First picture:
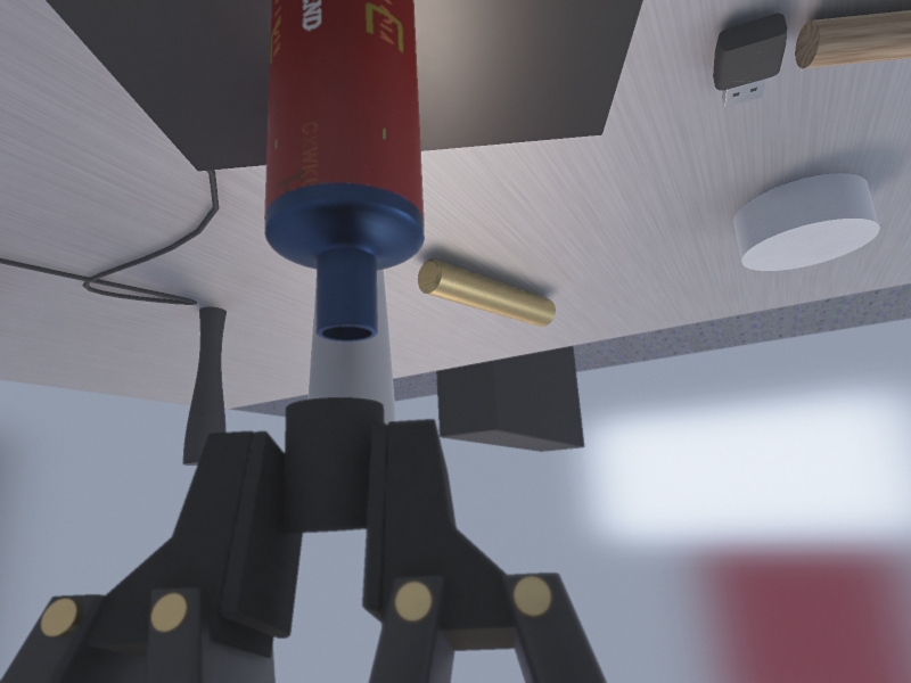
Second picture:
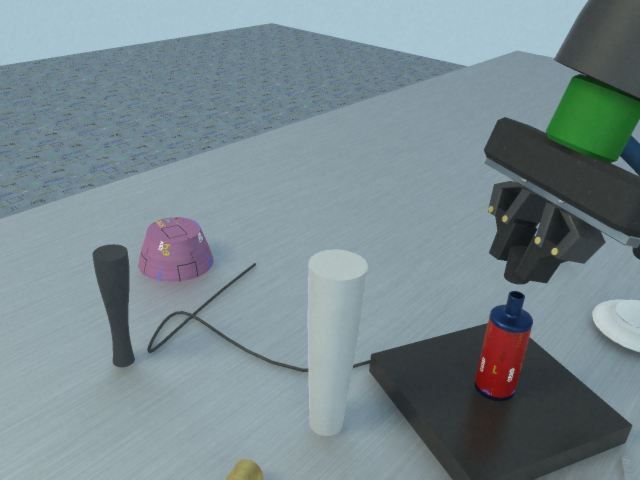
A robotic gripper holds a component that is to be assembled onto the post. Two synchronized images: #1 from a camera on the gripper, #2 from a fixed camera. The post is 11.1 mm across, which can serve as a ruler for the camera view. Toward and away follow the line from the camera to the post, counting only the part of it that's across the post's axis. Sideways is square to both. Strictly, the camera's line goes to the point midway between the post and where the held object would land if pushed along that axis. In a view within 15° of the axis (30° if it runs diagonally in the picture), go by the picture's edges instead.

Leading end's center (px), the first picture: (335, 406)
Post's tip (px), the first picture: (347, 333)
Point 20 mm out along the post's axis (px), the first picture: (348, 444)
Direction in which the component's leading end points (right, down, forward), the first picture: [-0.05, -0.97, 0.26]
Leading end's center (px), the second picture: (516, 278)
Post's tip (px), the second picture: (516, 295)
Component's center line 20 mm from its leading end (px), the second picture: (522, 253)
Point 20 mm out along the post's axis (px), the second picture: (522, 270)
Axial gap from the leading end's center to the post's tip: 12.9 mm
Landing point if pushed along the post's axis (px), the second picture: (512, 293)
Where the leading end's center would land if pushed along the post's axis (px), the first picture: (335, 337)
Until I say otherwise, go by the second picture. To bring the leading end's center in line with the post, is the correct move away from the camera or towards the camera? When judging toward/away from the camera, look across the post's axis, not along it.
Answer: Towards
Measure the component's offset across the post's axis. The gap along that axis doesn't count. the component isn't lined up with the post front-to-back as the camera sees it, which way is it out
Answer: back, away from the camera
